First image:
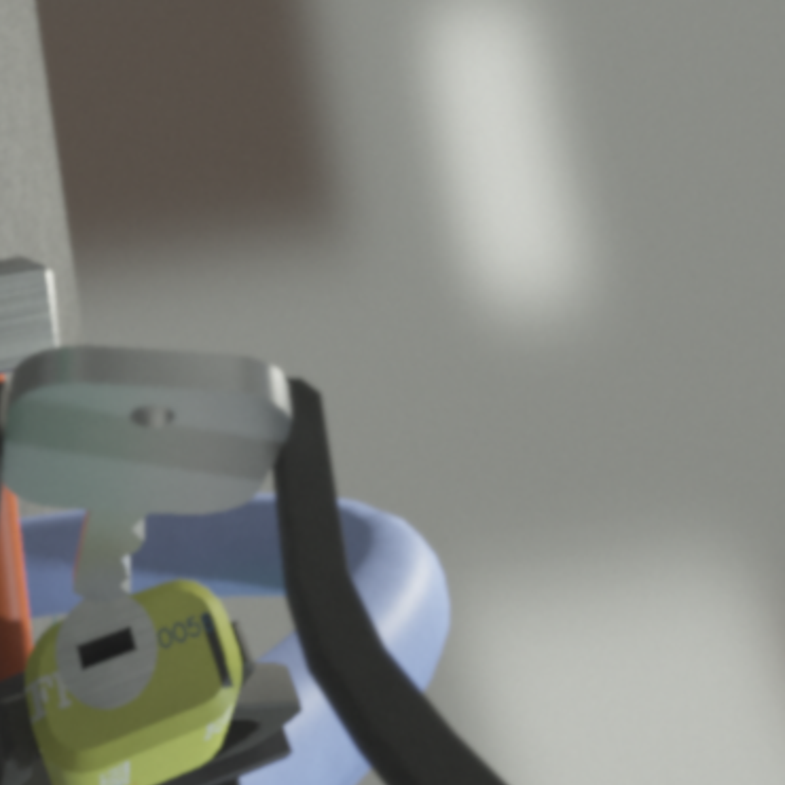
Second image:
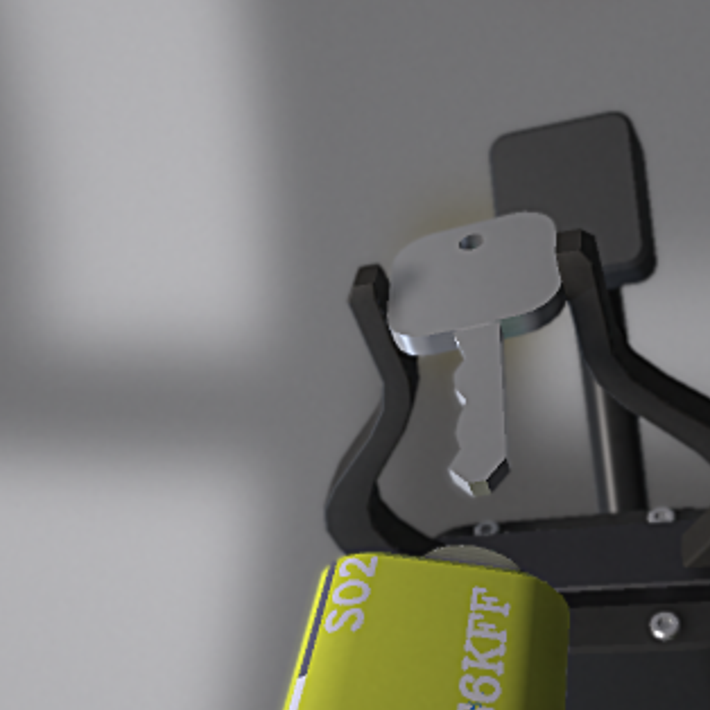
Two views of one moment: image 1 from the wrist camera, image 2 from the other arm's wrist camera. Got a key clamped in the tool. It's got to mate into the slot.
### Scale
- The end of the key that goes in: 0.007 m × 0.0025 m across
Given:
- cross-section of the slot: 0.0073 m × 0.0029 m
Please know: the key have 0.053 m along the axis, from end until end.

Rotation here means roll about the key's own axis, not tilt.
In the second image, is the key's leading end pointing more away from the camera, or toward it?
toward

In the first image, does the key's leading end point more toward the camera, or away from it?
away

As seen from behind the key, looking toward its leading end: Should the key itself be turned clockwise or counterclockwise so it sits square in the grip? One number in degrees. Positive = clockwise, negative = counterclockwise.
0
